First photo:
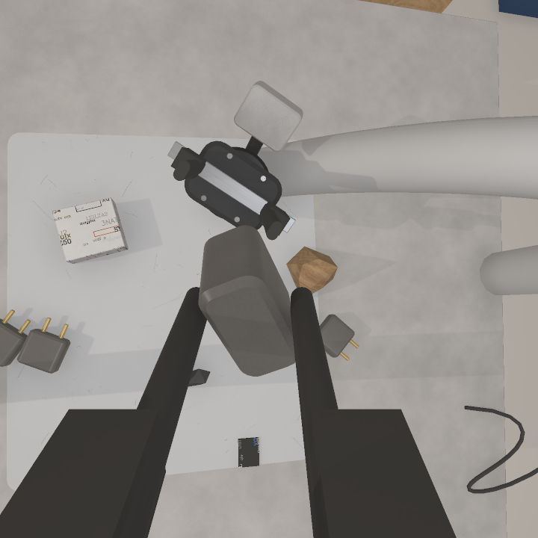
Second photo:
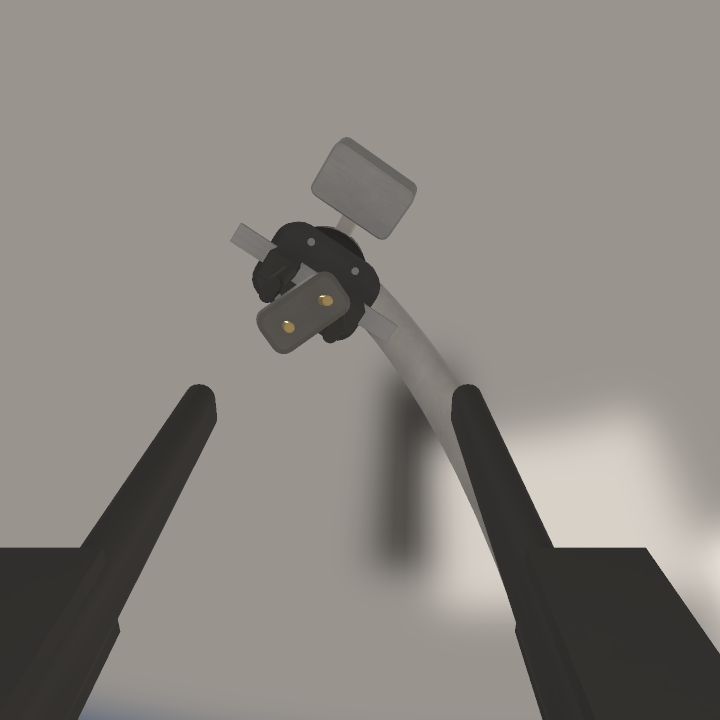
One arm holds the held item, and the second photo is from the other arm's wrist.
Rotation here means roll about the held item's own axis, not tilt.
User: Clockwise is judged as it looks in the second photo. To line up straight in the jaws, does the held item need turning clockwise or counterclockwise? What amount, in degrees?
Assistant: 22° counterclockwise
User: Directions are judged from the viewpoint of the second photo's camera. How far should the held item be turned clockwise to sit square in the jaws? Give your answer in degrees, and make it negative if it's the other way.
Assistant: -22
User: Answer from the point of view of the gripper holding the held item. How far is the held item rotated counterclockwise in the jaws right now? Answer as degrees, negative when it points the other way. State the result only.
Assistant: +22
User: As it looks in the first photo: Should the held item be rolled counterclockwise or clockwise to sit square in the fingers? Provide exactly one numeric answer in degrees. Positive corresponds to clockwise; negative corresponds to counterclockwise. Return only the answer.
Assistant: +22
